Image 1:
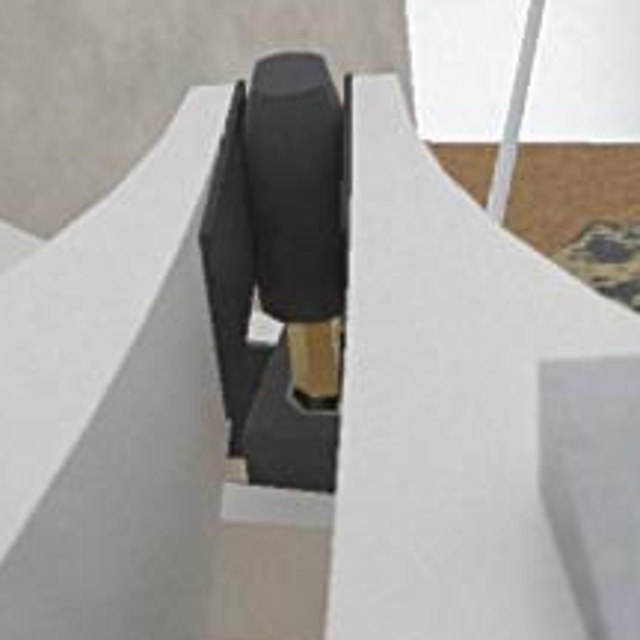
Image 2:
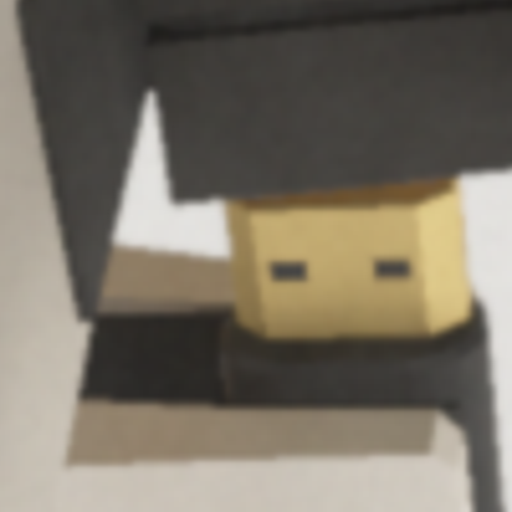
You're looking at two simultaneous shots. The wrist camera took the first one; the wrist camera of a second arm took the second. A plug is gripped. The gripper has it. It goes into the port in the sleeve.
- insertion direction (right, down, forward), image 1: [0.06, 0.89, 0.44]
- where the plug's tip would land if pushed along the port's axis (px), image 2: (333,142)
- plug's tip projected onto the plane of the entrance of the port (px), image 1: (320,380)
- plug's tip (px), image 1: (317,357)

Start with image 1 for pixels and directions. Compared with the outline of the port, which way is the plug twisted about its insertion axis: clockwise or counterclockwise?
It's twisted counterclockwise.

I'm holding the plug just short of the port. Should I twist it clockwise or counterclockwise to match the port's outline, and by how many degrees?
Clockwise, 9 degrees.
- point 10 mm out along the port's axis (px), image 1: (316,288)

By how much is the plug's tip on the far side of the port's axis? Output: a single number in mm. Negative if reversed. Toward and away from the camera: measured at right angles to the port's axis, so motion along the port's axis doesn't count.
-2.0
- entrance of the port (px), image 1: (324,368)
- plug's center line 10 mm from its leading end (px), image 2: (355,333)
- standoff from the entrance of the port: 3.0 mm
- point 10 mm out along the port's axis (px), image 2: (385,287)
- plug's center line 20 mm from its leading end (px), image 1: (300,185)

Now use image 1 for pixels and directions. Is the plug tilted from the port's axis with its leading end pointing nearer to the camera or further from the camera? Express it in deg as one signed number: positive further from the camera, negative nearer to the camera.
0
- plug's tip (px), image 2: (338,187)
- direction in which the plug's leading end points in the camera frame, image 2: [-0.07, -0.94, -0.34]
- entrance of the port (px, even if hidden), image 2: (369,138)
